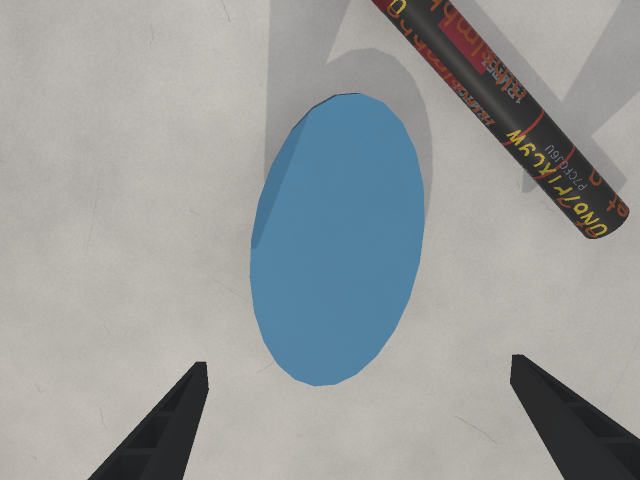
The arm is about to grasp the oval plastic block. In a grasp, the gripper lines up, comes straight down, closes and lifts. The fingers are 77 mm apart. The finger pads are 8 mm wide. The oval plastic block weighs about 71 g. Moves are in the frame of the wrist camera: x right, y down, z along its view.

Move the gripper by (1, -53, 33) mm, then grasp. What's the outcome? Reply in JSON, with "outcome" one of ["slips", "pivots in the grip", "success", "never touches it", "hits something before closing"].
{"outcome": "success"}

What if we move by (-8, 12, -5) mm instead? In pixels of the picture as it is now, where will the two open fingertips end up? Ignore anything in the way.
(171, 432) and (486, 424)

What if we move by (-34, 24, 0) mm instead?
(75, 470) and (379, 463)

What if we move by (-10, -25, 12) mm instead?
(179, 274) and (458, 268)
